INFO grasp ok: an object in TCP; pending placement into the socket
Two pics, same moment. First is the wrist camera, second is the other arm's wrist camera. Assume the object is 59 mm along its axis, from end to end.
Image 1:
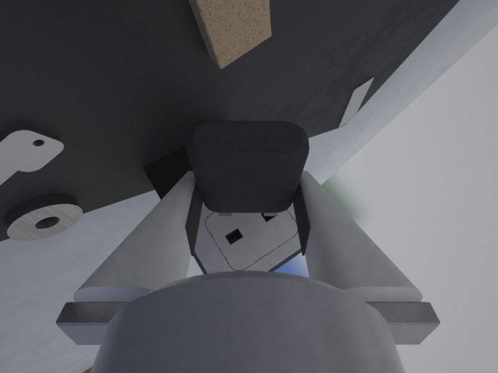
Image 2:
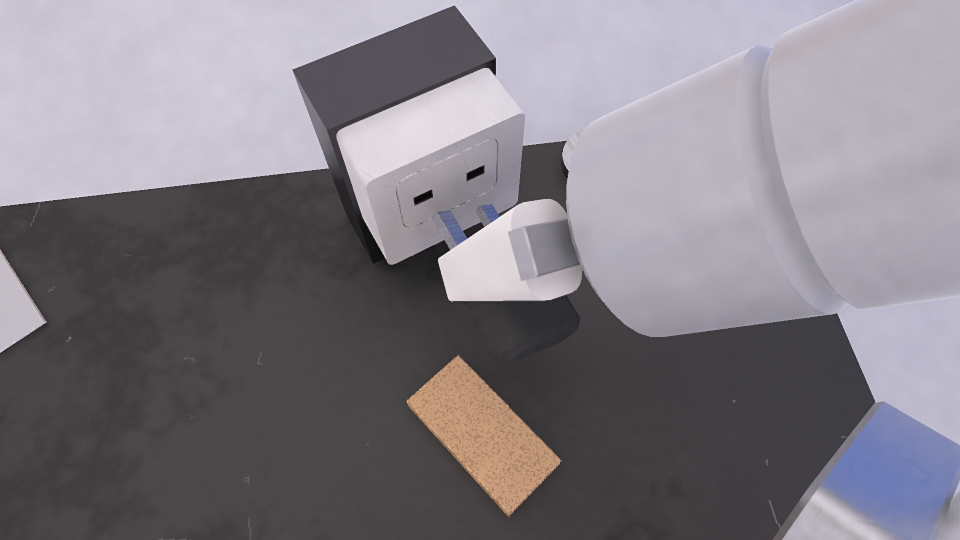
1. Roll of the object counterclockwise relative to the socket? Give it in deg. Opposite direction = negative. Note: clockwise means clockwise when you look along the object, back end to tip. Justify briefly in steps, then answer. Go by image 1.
Across its tip, its midline runs from (219, 212) to (276, 212)
Matched to the socket, that would run from (223, 227) to (271, 198)
So it's rolled about 33° clockwise
So: -33

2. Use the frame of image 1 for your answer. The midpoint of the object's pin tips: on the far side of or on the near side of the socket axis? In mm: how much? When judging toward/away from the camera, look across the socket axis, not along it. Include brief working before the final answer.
Image 1: tip at (247, 212), socket at (252, 225)
Image 2: tip at (462, 210), socket at (449, 185)
Let g be the gap along the axis, d the offset away from image 1's camera, and s the offset to the right in image 1
s ≈ -3.7 mm
In image 1 it looks 5.1 mm out along the axis: 0.26 g + 0.96 d + 0.05 s = 5.1
In image 2 it looks 10.2 mm out along the axis: 0.85 g + 0.23 d - 0.47 s = 10.2
Solving: g = 9.1 mm, d = 3.0 mm
So: far side, 3.0 mm

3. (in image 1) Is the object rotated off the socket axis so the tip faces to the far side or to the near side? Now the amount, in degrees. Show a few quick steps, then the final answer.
Tip at (247, 212)
50 mm back along its center line: (247, 153)
If it were straight, that would be at (258, 167)
The difference has a component of 11.4 px to the far side
At about 2.69 px/mm, that's 11.4 / 2.69 = 4.2 mm
Its back end leans asin(4.2 / 50) = 5° that way, so its tip points to the near side
So: near side, 5 degrees

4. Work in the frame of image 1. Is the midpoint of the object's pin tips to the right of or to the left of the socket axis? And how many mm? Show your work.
Tip at (247, 212), socket at (252, 225)
Gap along the axis ≈ 9.2 mm
Pushed straight in, it lands at (246, 217)
Its miss has a component of 7.2 px left
Scale that way ≈ 1.92 px/mm
Offset = 7.2 / 1.92 = 3.8 mm
So: left, 3.8 mm

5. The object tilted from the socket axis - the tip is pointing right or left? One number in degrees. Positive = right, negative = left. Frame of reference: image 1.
5
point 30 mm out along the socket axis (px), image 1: (258, 207)
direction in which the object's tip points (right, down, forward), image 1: [0.00, 0.47, 0.88]
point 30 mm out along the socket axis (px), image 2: (489, 246)
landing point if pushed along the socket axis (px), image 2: (450, 192)
